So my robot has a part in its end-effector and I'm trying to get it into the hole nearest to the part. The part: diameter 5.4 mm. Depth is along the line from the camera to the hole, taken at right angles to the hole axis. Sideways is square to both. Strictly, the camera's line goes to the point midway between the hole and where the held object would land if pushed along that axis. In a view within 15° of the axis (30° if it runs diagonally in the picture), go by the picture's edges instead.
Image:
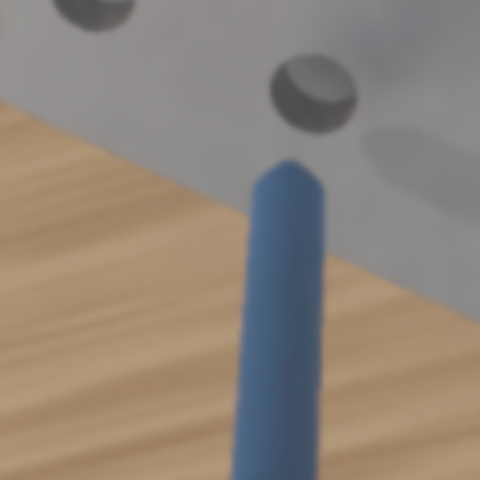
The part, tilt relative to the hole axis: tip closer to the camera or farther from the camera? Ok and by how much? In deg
Closer, 1°

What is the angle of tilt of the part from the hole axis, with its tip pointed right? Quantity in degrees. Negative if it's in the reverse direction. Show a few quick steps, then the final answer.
Tip at (289, 172)
30 mm back along its center line: (276, 446)
If it were straight, that would be at (188, 406)
The difference has a component of 96.2 px right
At about 16.23 px/mm, that's 96.2 / 16.23 = 5.9 mm
Its tail end leans asin(5.9 / 30) = 11° that way, so its tip points left
Answer: -11

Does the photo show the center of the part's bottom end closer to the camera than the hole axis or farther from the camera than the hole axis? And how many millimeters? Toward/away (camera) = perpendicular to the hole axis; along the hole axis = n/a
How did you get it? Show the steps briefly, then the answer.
Tip at (289, 172), hole at (313, 94)
Gap along the axis ≈ 8.7 mm
Pushed straight in, it lands at (313, 116)
Its miss has a component of 20.4 px farther from the camera
Scale that way ≈ 11.61 px/mm
Offset = 20.4 / 11.61 = 1.8 mm
Answer: Farther, 1.8 mm

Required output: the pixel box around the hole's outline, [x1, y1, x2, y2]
[269, 53, 358, 134]

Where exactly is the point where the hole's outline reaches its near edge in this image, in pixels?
(329, 57)

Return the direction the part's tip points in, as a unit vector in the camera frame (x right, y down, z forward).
[0.04, -0.57, 0.82]
